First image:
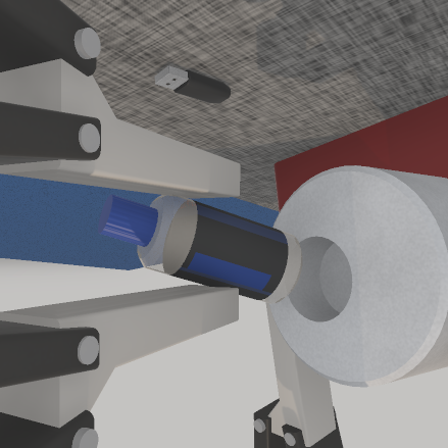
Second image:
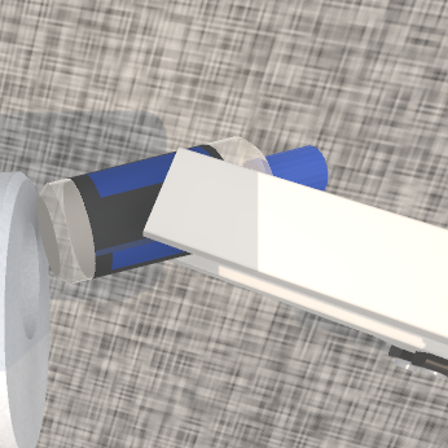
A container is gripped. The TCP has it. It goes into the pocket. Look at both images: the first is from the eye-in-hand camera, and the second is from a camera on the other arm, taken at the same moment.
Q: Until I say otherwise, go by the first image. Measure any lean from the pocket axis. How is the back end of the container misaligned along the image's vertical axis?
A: Tilted up

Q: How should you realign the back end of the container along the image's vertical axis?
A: Tilt it down

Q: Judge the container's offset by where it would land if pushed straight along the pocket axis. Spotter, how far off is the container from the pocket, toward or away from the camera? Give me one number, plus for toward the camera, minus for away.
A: -8.5 mm

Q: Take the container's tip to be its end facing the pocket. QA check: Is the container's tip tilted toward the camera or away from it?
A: The tip is tilted 13° toward the camera.

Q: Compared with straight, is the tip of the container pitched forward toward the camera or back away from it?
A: The tip is pitched forward toward the camera.

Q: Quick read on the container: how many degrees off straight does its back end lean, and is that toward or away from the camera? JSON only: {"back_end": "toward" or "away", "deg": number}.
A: {"back_end": "away", "deg": 13}

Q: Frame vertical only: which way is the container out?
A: Toward the top
